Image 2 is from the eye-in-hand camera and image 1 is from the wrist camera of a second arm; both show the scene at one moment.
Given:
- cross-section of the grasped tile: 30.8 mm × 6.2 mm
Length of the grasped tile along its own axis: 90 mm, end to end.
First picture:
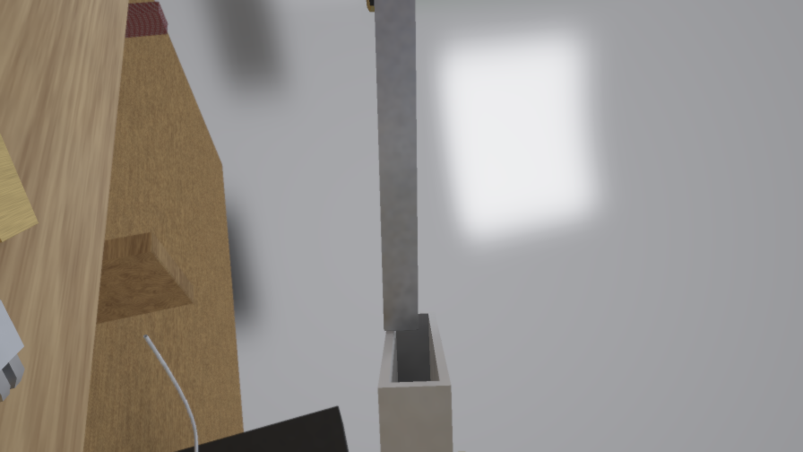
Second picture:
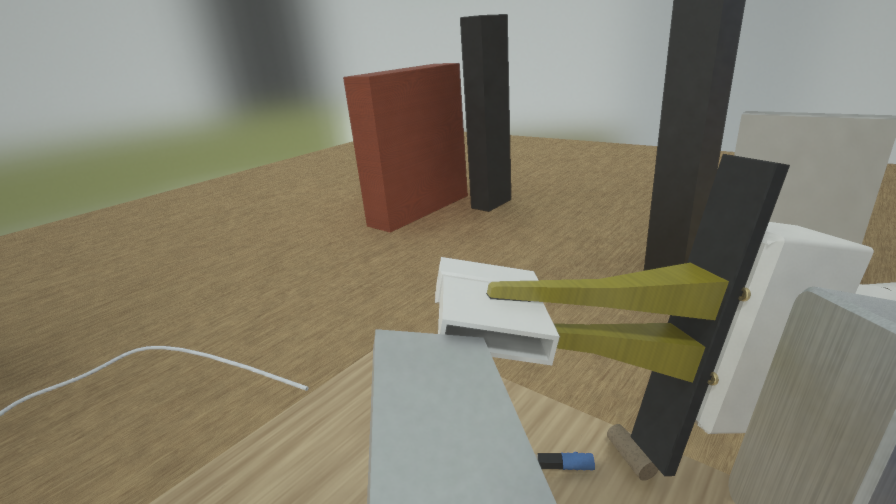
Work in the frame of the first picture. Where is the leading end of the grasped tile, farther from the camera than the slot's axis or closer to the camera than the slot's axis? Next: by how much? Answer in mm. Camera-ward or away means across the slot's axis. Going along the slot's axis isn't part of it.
19.9 mm farther
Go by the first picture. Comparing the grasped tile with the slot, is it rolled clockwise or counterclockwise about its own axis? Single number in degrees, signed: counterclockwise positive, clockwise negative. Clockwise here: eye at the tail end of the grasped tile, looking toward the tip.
0.7
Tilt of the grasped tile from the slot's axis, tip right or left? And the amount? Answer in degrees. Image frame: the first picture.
1.1° left
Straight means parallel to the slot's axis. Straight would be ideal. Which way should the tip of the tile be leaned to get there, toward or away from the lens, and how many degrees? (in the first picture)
Toward the lens, 7.3°
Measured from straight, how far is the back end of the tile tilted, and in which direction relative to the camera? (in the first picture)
7.3°, toward the camera
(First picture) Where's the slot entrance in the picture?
(412, 340)
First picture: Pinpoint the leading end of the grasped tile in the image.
(401, 298)
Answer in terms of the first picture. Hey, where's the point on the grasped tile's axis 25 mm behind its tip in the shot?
(398, 182)
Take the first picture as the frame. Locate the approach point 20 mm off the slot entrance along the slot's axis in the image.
(408, 222)
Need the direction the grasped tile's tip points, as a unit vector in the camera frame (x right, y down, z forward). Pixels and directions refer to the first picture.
[0.02, 0.97, 0.23]
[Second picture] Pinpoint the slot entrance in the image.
(498, 342)
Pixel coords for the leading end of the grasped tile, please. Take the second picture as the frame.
(428, 343)
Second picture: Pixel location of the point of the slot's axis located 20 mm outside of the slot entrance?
(506, 379)
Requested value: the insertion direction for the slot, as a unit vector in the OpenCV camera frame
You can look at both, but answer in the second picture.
[-0.01, -0.30, 0.95]
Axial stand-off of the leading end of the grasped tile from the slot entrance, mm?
2.1 mm
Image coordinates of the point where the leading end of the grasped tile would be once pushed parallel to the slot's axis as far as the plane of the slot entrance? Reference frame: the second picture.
(429, 339)
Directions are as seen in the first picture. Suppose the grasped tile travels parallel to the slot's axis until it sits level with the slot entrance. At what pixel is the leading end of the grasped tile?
(401, 308)
